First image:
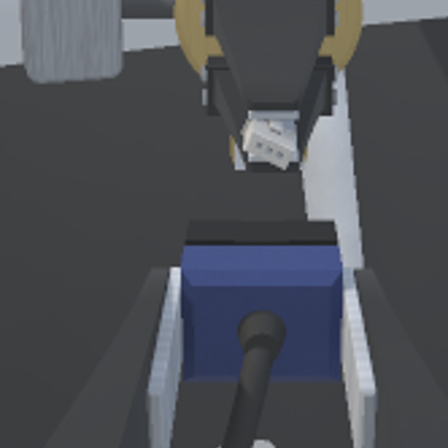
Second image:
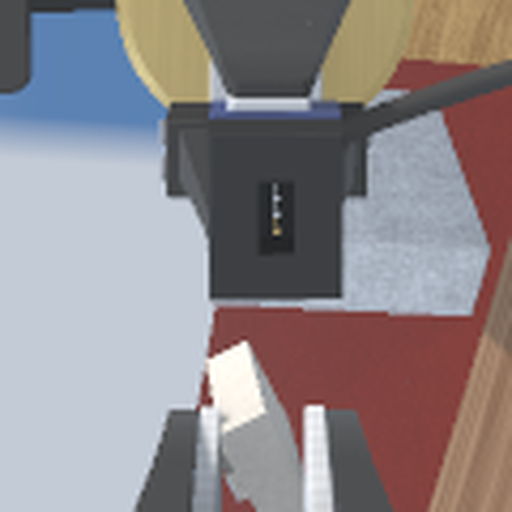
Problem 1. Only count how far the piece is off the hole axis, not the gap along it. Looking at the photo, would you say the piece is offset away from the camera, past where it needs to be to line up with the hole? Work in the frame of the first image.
No
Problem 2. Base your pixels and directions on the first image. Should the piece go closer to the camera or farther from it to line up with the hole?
Farther
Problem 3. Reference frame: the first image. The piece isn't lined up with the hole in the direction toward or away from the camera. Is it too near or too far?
Too near
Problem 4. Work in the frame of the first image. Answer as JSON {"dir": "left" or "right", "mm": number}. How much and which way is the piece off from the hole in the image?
{"dir": "right", "mm": 2}
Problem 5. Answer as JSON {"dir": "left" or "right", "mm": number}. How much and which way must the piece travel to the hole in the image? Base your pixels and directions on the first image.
{"dir": "left", "mm": 2}
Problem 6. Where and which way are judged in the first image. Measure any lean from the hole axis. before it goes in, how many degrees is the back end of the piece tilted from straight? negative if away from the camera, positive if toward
-6°
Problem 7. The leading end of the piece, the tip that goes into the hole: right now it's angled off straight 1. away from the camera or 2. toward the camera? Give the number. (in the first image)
2
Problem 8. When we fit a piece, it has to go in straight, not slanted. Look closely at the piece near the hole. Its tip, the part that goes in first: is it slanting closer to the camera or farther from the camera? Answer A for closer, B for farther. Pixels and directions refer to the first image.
A
